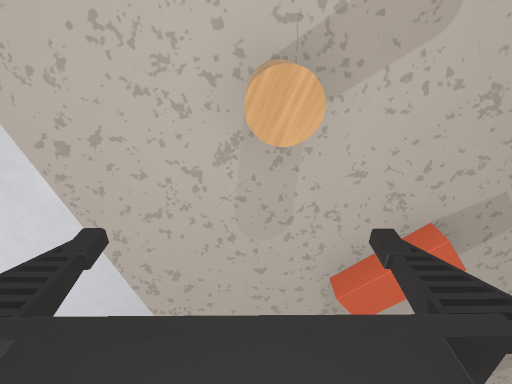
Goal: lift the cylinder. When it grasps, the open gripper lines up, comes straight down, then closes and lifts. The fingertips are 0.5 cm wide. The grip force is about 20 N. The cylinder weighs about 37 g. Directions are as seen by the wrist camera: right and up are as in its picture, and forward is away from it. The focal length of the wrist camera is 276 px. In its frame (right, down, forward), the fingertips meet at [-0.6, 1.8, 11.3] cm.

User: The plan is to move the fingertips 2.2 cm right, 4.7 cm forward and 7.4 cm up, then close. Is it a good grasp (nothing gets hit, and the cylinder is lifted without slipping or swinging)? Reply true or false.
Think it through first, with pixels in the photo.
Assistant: Open fingertips: [189, 93] and [373, 95]
Their height above the table: 2.5 cm
Way in: clear.
The fingers overlap it by 1.6 cm from their tips.
Width at the pads: 4.3 cm
Once gripped, the pads press on it about 5° from head-on.
Weight: about 37 g
Center of mass: [281, 101], 0.5 cm horizontally from the middle of where it's gripped
The pads can hold that.
Answer: true

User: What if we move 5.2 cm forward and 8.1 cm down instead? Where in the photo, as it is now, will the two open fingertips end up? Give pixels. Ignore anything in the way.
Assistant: [155, 358] and [333, 356]

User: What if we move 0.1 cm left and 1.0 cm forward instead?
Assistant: [118, 232] and [359, 232]

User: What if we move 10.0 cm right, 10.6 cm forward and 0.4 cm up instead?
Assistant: [306, 209] and [440, 209]

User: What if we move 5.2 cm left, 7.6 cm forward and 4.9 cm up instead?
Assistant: [90, 145] and [248, 146]

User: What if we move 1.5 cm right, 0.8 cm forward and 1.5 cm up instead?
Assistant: [152, 197] and [395, 198]

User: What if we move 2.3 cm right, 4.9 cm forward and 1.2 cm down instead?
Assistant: [191, 243] and [373, 243]

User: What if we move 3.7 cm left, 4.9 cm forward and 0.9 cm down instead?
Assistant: [88, 237] and [272, 237]

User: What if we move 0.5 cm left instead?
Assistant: [96, 235] and [358, 235]
